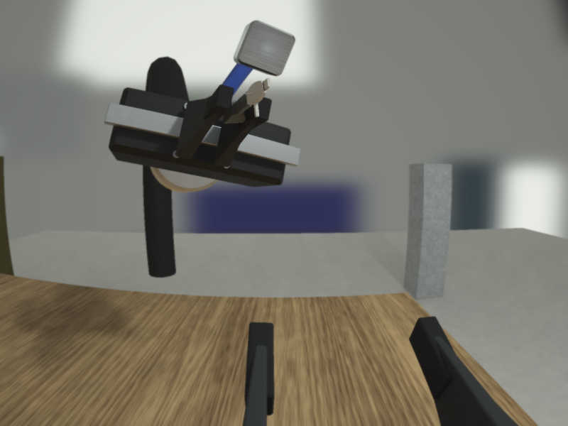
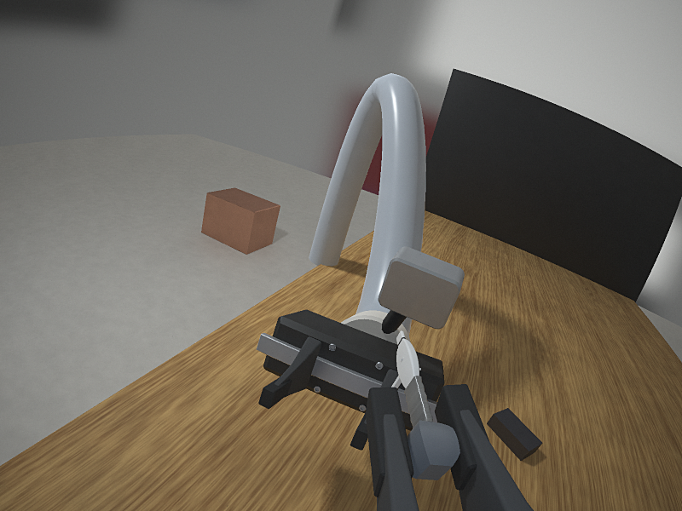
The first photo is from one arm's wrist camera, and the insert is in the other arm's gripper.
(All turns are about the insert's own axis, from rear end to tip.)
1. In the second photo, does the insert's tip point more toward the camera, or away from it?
Away

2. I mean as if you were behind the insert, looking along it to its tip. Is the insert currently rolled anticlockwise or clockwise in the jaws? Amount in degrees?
Clockwise, 17°

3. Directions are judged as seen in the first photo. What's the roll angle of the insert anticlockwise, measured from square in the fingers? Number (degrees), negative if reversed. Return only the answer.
17

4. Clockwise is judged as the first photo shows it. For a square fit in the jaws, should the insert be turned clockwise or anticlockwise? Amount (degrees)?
Clockwise, 17°

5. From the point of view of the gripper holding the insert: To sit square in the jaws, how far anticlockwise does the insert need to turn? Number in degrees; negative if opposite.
17
